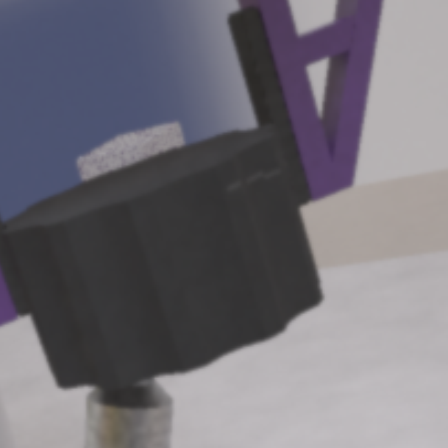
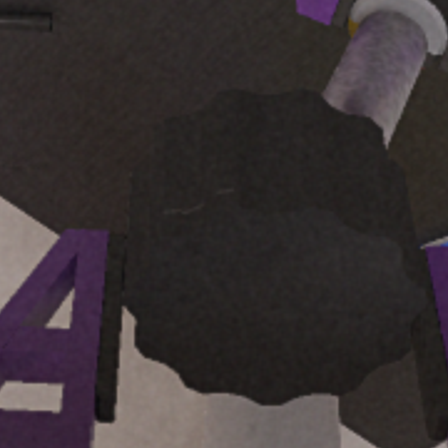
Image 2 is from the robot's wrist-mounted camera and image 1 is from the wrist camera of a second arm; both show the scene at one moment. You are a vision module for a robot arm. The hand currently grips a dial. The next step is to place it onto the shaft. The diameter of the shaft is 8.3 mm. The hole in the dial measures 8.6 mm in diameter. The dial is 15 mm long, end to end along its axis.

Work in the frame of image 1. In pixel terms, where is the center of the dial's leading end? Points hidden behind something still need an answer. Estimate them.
(183, 331)
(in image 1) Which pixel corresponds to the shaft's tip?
(130, 379)
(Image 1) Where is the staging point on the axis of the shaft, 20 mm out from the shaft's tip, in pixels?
(142, 162)
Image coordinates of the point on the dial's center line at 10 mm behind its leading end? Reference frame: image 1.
(150, 229)
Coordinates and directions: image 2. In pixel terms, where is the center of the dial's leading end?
(266, 190)
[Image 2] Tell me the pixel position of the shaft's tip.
(323, 183)
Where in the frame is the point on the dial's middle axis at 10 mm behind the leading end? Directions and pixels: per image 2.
(270, 269)
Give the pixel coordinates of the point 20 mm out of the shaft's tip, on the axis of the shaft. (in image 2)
(255, 327)
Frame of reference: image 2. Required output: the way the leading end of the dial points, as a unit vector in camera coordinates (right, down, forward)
[0.06, -0.59, 0.80]
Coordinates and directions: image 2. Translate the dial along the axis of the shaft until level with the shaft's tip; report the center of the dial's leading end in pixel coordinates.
(282, 159)
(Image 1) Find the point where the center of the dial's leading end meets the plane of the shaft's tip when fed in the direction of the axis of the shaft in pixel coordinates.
(180, 382)
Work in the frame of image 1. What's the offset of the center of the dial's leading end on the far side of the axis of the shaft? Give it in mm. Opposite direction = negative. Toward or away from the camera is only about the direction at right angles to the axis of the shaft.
0
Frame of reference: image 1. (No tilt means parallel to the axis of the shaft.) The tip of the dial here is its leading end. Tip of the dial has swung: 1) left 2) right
2
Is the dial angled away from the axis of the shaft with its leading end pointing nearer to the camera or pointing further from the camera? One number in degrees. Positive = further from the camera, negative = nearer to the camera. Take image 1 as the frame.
5
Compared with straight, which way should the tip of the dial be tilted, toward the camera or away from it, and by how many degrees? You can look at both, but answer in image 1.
Toward the camera, 5°
